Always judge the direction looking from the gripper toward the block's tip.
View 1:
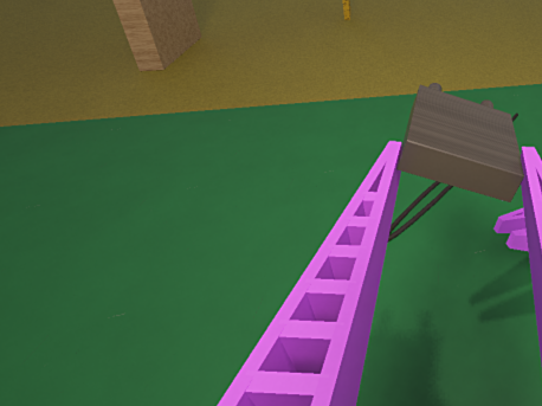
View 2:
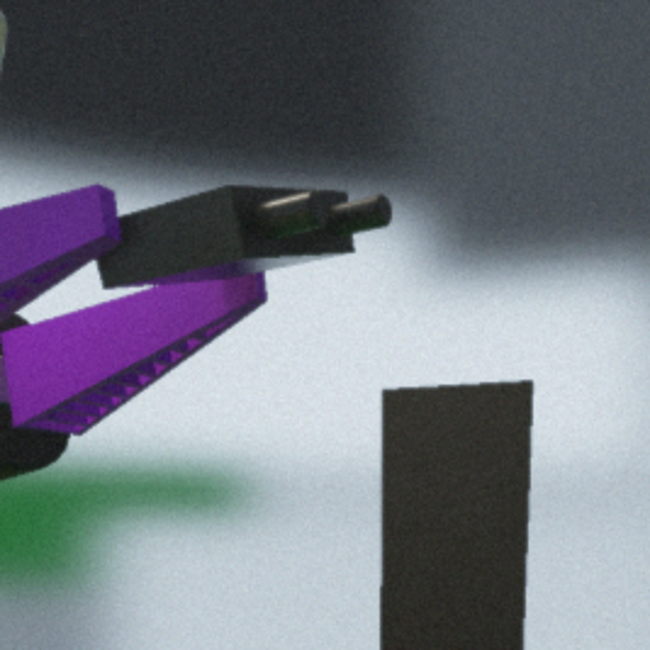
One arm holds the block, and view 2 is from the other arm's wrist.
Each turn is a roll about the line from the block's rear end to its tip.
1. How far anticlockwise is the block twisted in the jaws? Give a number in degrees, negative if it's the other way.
-18
